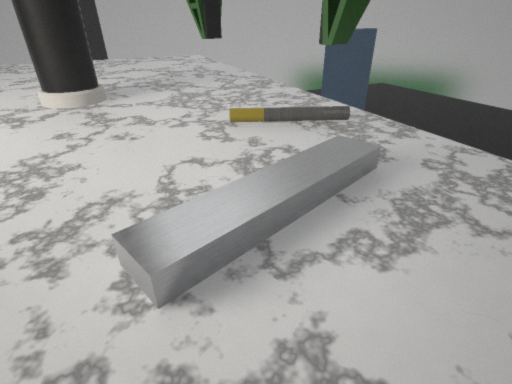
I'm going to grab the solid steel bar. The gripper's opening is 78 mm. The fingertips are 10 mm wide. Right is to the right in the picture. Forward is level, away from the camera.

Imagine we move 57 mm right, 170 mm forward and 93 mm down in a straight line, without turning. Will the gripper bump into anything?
Yes
